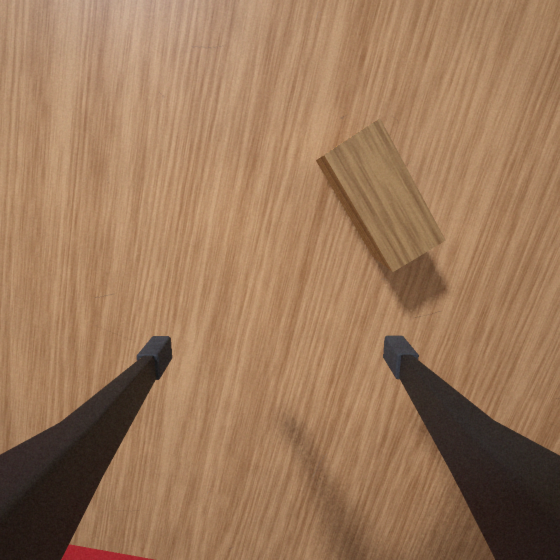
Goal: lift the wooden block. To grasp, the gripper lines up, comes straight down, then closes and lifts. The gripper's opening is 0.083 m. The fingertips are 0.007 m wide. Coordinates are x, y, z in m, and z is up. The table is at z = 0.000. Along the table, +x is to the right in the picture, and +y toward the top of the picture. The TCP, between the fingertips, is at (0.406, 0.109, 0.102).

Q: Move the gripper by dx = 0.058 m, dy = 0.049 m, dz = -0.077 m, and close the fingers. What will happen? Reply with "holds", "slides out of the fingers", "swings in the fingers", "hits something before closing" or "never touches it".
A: holds

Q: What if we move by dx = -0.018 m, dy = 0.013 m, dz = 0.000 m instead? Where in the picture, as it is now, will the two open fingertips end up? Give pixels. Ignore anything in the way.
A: (123, 315) and (340, 315)

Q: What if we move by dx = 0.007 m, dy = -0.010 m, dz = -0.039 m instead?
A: (207, 333) and (374, 332)

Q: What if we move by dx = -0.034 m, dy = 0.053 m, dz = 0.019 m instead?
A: (32, 216) and (302, 215)
